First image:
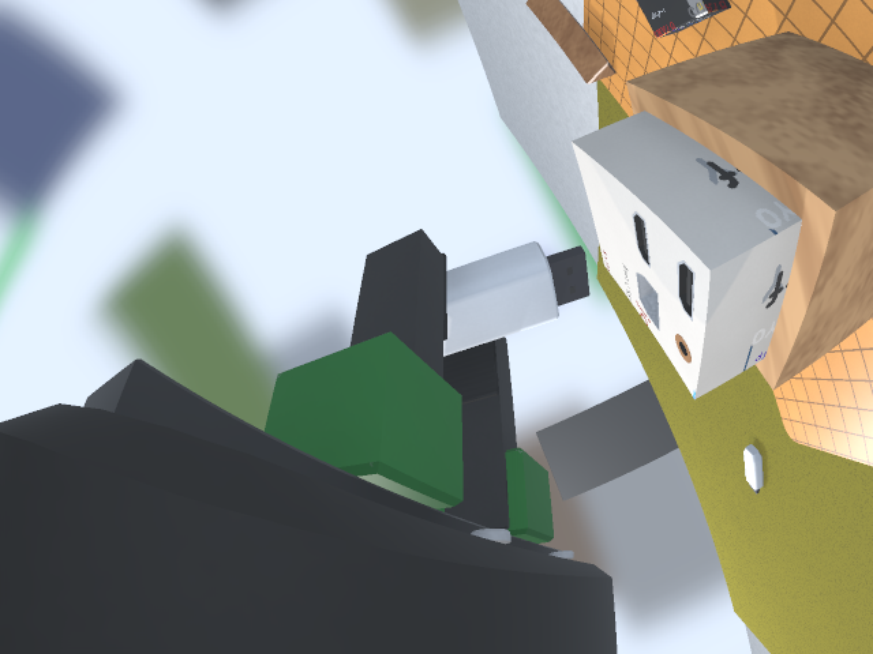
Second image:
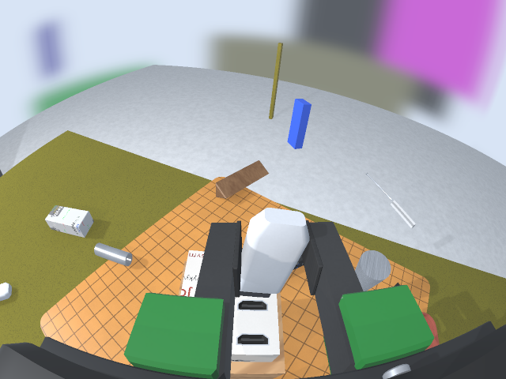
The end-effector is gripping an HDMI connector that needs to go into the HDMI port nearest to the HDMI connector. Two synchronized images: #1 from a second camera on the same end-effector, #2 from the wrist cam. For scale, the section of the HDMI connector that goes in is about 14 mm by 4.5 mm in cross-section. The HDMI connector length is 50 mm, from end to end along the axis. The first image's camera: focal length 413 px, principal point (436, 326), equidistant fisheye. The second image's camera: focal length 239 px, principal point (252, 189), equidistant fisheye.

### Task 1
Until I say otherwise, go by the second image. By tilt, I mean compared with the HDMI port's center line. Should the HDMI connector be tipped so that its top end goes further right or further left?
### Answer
left
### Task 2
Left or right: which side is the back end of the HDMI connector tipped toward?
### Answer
Right
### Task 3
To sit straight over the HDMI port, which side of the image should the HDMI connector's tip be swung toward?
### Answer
Right
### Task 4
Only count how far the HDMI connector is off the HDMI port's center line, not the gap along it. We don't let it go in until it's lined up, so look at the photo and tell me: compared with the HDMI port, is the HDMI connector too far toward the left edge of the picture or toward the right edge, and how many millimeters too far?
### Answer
Toward the left edge, 1 mm
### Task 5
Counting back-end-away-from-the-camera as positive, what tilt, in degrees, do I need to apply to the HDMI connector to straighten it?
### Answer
-5 degrees
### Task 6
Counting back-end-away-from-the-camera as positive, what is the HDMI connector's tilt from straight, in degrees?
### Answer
5 degrees
